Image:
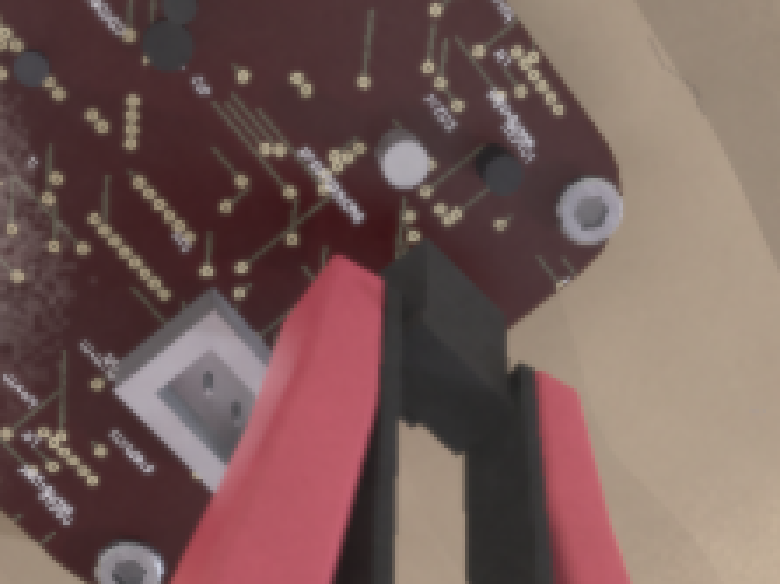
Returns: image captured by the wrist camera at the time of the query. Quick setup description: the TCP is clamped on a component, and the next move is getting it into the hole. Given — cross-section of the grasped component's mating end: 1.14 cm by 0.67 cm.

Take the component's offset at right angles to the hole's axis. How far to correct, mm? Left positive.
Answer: 22.6 mm

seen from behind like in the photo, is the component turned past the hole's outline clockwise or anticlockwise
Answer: anticlockwise

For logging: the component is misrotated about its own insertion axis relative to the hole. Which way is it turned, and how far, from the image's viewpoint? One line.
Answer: counterclockwise 4 degrees

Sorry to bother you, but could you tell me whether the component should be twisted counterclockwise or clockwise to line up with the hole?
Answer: Clockwise

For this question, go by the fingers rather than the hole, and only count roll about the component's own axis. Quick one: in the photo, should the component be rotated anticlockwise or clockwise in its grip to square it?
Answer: It should be rotated anticlockwise in its grip.

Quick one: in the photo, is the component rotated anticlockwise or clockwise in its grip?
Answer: It's rotated clockwise in its grip.

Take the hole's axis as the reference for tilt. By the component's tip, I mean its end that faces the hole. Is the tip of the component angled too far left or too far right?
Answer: Too far right

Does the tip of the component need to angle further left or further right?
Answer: Further left

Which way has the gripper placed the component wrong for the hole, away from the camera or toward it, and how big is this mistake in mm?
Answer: Toward the camera, 7.1 mm.

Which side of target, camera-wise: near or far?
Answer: Near.

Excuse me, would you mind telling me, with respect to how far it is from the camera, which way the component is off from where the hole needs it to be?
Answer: Too near the camera

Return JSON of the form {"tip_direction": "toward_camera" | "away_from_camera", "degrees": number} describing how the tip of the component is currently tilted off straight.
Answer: {"tip_direction": "toward_camera", "degrees": 13}
